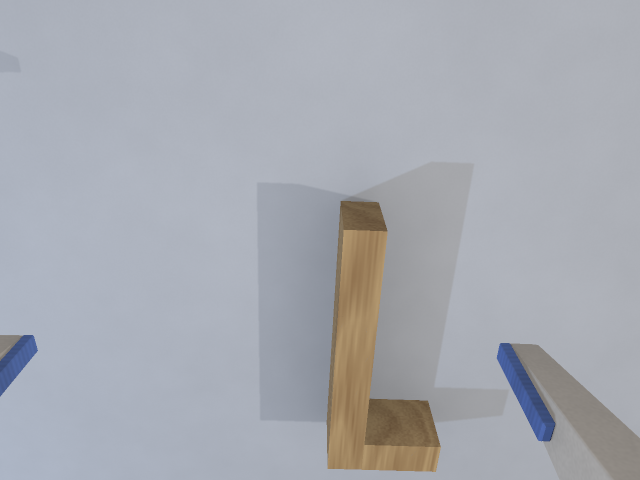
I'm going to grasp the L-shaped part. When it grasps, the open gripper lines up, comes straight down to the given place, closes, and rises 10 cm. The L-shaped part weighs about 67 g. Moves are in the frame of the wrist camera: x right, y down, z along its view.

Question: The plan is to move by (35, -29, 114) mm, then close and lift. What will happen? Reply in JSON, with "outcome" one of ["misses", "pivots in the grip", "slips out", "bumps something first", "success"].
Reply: {"outcome": "success"}

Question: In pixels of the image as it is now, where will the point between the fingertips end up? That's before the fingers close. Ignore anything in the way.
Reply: (371, 227)

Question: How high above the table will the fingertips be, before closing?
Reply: 15 mm

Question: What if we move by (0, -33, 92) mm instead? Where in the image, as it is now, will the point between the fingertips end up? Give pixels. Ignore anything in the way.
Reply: (291, 216)

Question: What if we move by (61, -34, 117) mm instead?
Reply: (426, 217)

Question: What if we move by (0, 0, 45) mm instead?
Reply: (283, 315)

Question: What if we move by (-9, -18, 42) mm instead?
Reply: (254, 259)

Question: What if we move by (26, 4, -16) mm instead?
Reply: (394, 384)
